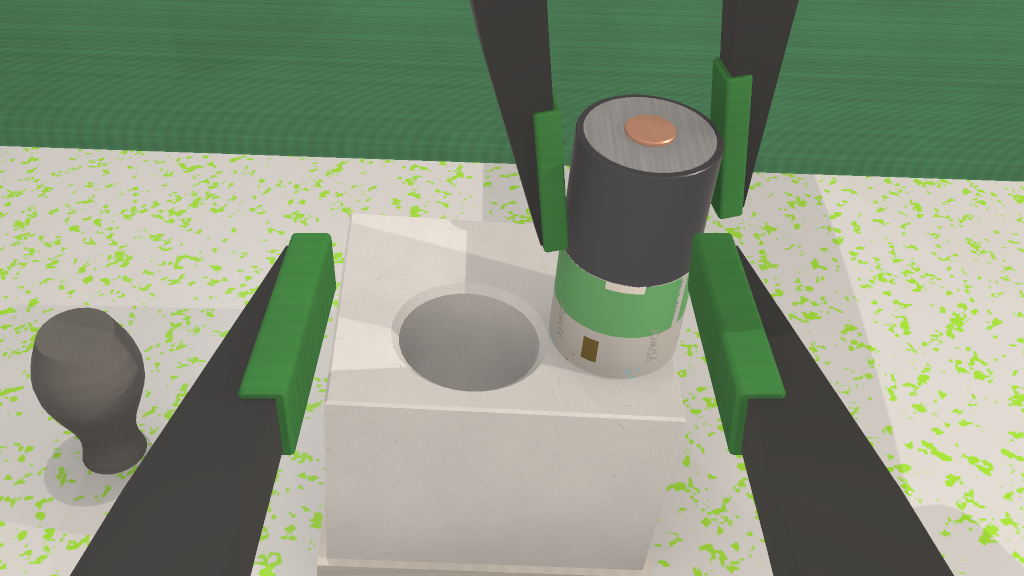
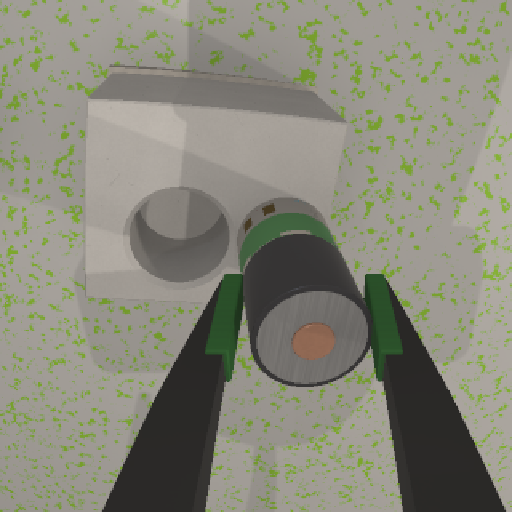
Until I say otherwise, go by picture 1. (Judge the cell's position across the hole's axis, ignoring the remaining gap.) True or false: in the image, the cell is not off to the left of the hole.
True
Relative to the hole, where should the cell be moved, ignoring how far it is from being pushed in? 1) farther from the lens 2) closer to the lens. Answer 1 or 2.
2
